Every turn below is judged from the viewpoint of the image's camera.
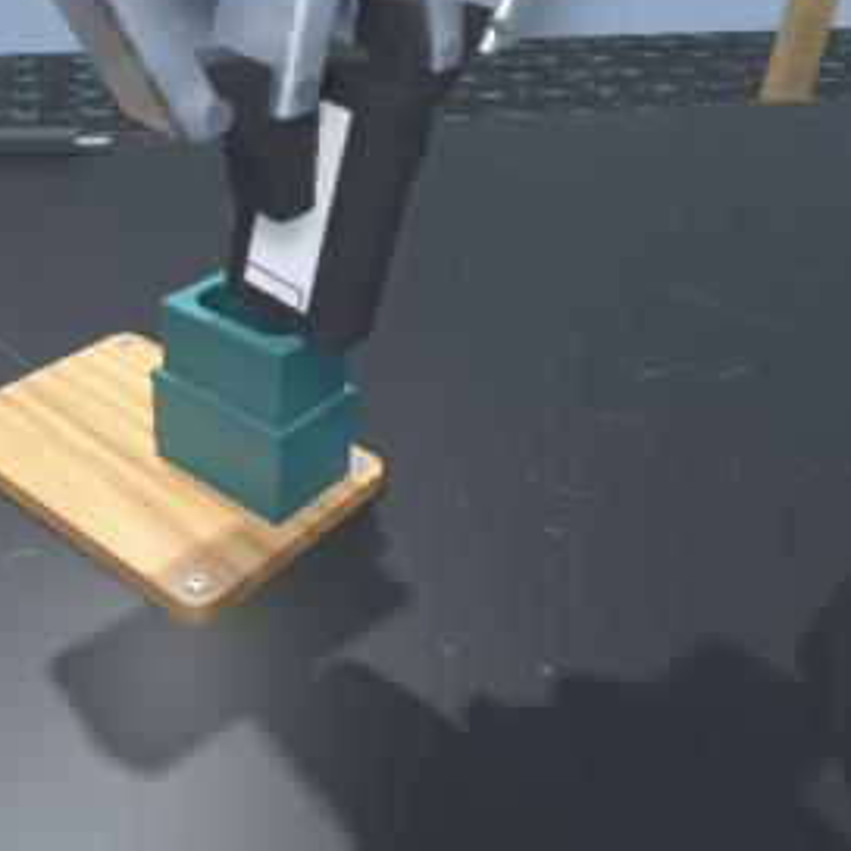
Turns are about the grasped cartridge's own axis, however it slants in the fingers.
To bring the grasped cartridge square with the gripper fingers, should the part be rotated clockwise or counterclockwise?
Clockwise
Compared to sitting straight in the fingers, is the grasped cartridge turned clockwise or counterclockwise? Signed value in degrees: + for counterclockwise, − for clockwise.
7.6
